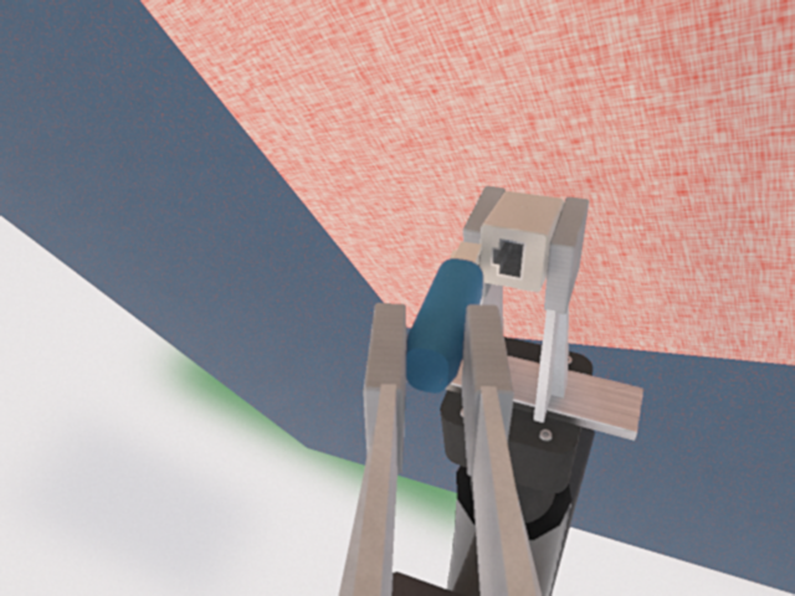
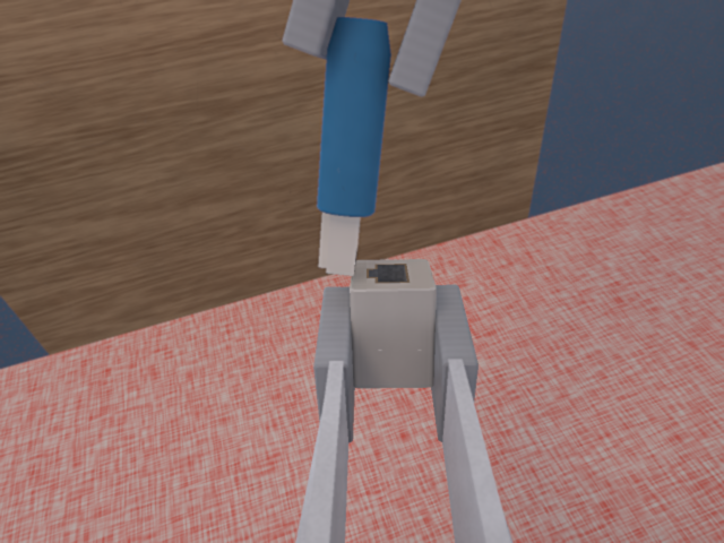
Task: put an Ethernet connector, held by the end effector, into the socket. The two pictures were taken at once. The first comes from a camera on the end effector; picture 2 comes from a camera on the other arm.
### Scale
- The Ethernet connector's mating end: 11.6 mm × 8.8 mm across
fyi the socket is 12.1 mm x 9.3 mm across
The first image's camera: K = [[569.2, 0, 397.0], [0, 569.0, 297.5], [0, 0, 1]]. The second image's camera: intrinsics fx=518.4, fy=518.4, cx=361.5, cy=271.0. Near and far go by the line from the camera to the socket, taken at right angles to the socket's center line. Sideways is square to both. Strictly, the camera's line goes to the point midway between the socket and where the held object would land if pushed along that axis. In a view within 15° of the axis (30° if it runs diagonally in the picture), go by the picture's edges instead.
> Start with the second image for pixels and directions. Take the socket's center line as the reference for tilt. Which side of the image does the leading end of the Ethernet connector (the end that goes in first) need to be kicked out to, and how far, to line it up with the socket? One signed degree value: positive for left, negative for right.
-7°
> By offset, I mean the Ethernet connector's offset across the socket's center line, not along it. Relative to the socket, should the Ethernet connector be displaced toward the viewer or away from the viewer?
Away from the viewer
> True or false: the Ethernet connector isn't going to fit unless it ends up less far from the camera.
False
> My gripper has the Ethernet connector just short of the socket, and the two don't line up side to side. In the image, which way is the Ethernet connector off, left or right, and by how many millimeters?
Left, 12 mm
